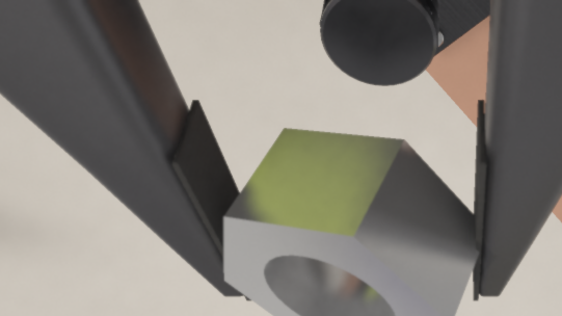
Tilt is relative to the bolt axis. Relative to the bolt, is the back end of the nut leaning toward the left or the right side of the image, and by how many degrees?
Toward the left side, 18 degrees

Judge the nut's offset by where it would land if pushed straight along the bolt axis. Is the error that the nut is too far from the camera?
Yes

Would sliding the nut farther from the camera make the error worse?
Yes

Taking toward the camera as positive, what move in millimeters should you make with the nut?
9 mm

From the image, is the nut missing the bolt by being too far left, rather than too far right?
No
